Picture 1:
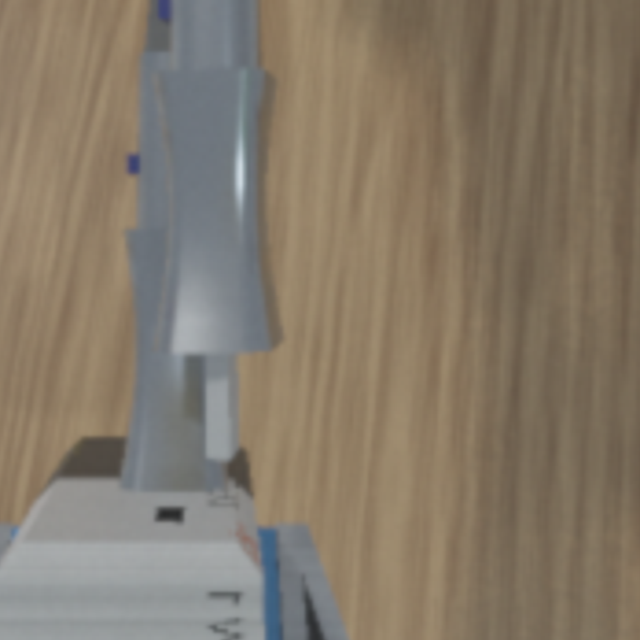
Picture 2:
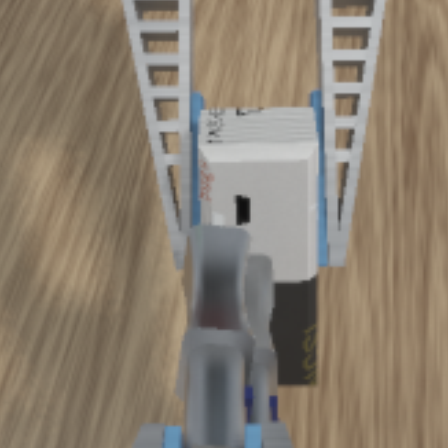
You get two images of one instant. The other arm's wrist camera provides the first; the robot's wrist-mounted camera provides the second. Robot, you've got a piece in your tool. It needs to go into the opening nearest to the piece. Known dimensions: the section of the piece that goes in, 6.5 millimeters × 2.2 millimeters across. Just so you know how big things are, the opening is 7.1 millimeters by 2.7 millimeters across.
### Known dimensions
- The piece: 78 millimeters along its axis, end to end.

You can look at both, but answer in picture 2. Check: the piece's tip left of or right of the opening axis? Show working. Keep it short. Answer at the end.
Tip at x=216, y=226, opening at x=242, y=210
Gap along the axis ≈ 5.3 mm
Pushed straight in, it lands at x=217, y=209
Its miss has a component of 25.8 px left
Scale that way ≈ 5.22 px/mm
Offset = 25.8 / 5.22 = 4.9 mm
Answer: Left
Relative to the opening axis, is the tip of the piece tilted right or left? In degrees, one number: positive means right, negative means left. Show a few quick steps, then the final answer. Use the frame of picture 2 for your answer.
Tip at x=216, y=226
30 mm back along its center line: x=215, y=343
If it were straight, that would be at x=212, y=341
The difference has a component of 3.0 px right
At about 6.29 px/mm, that's 3.0 / 6.29 = 0.5 mm
Its tail end leans asin(0.5 / 30) = 1° that way, so its tip points left
Answer: -1
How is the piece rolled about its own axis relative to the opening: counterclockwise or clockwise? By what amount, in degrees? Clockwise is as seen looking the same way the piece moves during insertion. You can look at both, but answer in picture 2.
Clockwise, 9°
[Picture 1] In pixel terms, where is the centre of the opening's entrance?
x=170, y=514
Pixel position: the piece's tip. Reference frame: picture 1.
x=222, y=454
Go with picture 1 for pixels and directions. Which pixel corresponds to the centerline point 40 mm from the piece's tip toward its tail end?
x=216, y=28
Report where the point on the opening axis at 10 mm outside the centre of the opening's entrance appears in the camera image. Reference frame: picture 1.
x=170, y=400
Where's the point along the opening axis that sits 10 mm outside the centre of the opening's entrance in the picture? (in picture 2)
x=242, y=242
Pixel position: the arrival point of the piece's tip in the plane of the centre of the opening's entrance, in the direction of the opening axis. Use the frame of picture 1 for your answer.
x=222, y=514
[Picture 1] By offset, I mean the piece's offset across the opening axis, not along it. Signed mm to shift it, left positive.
4.9 mm
